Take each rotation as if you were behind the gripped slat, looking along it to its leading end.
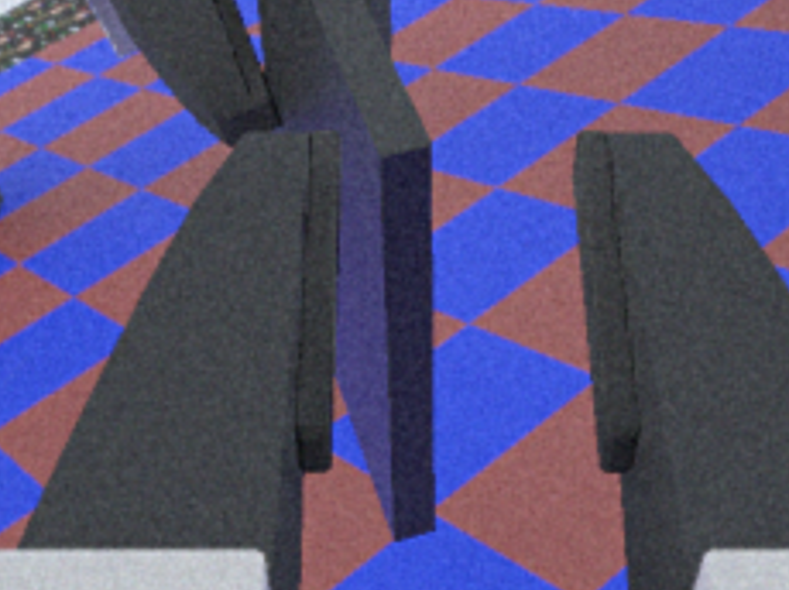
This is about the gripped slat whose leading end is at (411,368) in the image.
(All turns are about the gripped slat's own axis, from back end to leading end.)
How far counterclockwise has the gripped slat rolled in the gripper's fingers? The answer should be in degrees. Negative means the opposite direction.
14.4
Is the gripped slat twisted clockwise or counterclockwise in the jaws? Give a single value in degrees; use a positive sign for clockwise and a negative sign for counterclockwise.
-14.4
